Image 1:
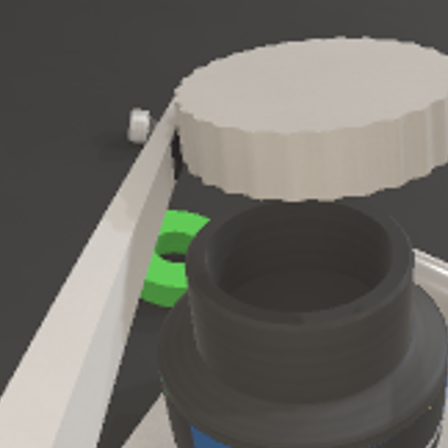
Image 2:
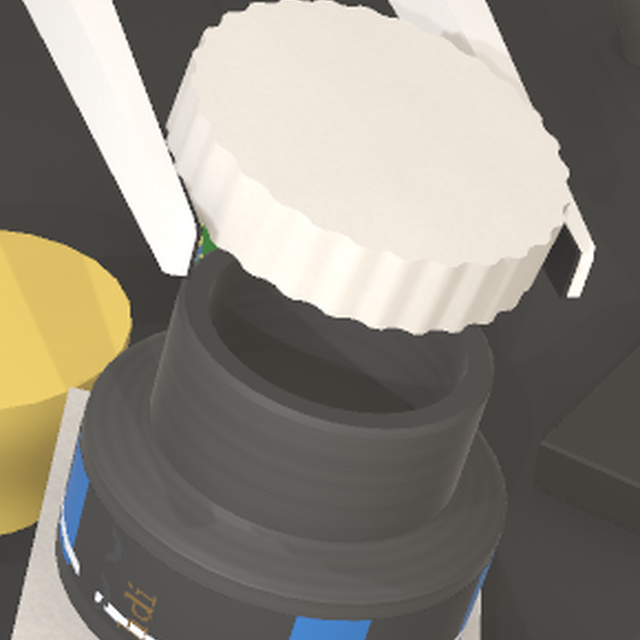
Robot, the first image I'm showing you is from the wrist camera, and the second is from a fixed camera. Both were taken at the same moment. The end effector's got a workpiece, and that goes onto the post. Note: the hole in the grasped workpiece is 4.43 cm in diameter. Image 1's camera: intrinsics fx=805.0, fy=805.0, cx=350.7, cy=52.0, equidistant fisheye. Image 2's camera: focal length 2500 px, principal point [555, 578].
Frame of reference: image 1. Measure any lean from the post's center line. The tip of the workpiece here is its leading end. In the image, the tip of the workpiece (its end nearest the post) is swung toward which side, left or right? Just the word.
right
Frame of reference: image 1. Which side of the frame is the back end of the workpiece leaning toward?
Left
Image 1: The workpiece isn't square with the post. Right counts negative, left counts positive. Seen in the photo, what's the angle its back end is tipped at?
3.5°
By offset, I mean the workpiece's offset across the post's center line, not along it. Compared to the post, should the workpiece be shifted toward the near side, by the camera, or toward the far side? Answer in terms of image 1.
Toward the near side, 2 mm.
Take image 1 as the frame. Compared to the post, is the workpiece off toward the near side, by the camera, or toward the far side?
Toward the far side, 2 mm.
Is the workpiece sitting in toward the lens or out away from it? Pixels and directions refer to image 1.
out
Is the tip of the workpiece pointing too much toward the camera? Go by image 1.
Yes
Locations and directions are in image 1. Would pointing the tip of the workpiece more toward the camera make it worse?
Yes
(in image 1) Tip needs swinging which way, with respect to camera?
Away from the camera.
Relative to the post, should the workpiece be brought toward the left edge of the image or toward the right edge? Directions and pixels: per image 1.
It should be brought toward the left edge.
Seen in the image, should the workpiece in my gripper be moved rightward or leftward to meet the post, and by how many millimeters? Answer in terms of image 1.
Leftward, 5 mm
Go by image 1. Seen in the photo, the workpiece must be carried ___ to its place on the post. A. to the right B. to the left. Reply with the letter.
B
